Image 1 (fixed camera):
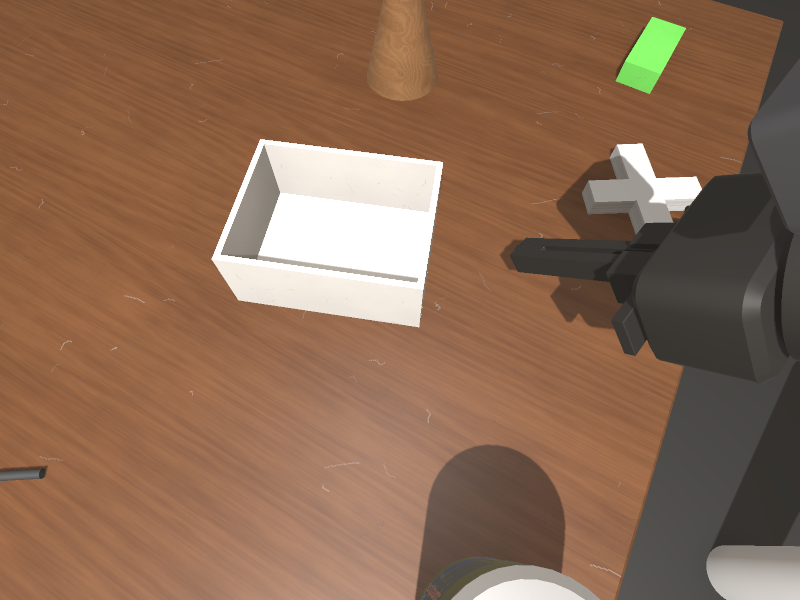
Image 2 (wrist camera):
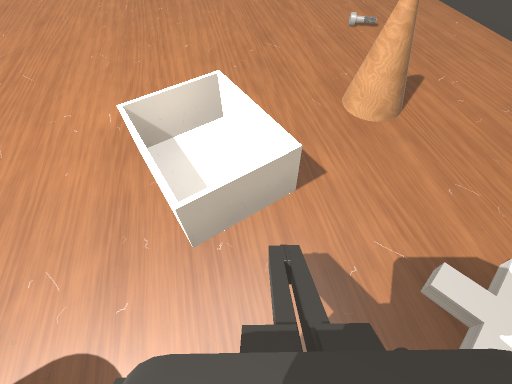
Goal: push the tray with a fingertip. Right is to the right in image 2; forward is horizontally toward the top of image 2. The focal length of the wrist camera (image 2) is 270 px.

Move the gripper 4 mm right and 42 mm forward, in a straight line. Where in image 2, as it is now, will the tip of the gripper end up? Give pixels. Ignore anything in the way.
(286, 197)

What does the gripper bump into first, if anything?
Nothing

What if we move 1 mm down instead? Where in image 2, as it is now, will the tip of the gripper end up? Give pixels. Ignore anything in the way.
(283, 255)

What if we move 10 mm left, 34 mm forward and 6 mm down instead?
(265, 211)

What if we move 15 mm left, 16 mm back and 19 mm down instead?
(258, 293)

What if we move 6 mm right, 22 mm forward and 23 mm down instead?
(288, 239)
